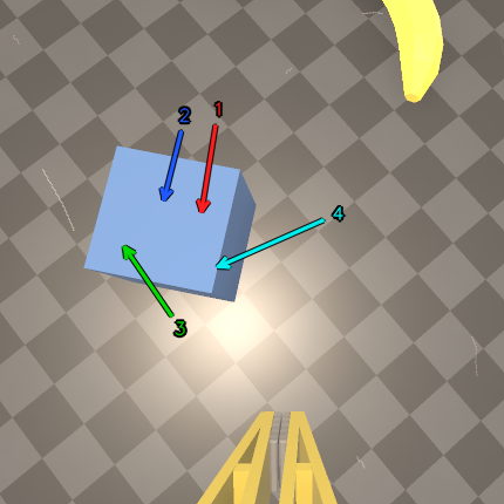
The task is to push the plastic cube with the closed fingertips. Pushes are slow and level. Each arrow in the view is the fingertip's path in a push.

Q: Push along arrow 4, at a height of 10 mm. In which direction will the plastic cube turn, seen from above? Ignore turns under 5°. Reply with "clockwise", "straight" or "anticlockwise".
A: clockwise
